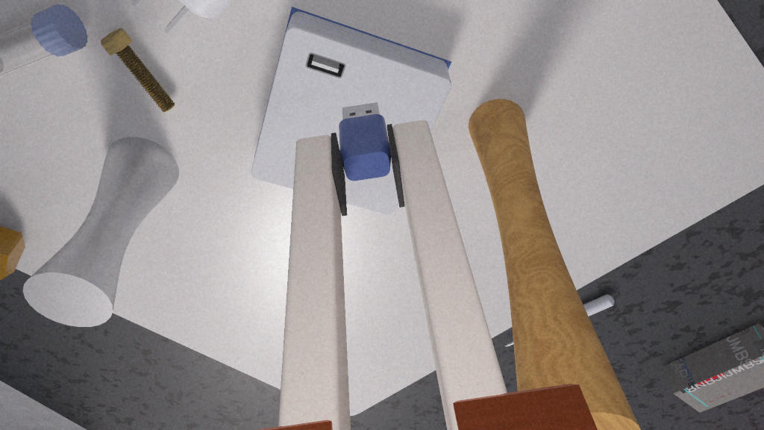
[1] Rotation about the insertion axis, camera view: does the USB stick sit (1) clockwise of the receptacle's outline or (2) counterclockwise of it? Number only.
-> 2
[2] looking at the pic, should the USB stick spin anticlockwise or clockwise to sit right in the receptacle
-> clockwise
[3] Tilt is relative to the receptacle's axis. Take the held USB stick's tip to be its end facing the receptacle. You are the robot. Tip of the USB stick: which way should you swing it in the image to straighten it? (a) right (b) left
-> a
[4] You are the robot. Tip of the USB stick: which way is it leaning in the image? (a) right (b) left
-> b
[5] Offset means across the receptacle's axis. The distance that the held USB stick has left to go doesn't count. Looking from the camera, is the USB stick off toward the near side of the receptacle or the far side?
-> Far side
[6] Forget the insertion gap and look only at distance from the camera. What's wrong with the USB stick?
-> Too far from the camera.
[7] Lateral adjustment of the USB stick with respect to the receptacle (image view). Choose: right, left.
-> Left
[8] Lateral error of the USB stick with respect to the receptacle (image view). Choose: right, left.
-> Right
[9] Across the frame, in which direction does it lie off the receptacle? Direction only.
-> right
